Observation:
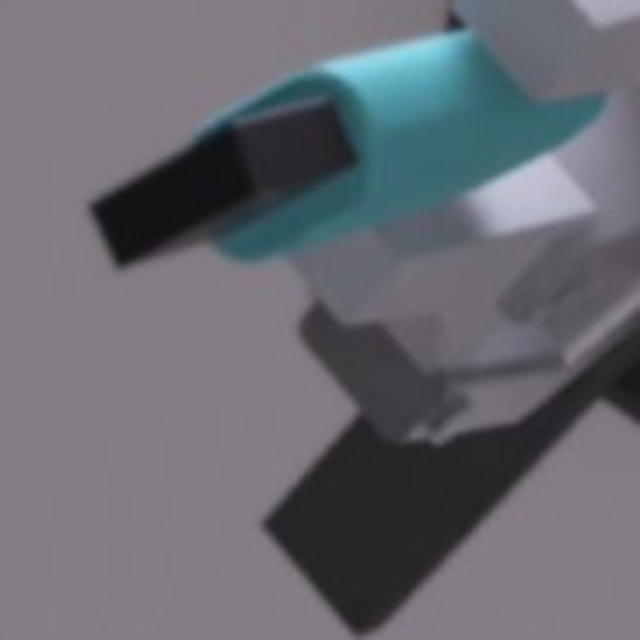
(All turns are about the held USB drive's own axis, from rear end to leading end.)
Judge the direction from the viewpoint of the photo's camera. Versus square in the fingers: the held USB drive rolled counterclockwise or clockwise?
Clockwise
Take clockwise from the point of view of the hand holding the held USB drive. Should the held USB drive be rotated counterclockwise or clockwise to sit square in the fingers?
Clockwise
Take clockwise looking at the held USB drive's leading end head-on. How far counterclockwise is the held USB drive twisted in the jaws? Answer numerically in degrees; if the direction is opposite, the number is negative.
-20.3
